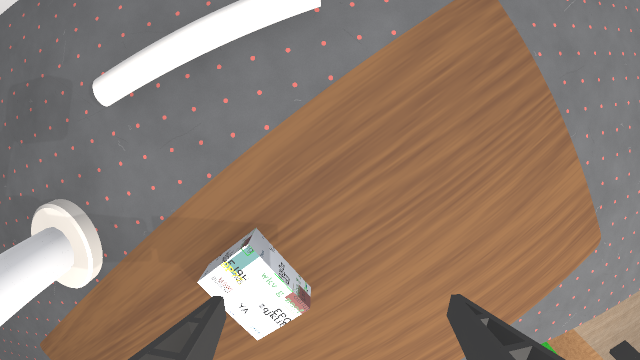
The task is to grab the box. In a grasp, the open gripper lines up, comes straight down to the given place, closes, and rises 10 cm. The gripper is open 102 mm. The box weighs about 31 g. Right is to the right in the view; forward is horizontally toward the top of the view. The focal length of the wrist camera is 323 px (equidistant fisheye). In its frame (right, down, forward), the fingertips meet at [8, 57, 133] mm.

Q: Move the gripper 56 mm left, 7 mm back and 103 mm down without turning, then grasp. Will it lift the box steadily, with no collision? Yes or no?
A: No

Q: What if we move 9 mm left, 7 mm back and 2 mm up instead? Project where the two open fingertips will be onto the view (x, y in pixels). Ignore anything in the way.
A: [207, 320] and [429, 321]

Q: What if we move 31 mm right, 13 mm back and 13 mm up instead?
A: [293, 352] and [509, 334]

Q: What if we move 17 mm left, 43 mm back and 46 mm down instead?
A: [225, 319] and [386, 322]

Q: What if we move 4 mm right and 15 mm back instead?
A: [238, 333] and [450, 329]

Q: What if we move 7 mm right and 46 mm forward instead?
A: [229, 211] and [479, 211]

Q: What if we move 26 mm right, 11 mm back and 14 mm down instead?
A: [286, 312] and [479, 303]

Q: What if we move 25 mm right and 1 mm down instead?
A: [280, 309] and [493, 298]

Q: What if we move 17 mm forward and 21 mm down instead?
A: [231, 254] and [439, 254]
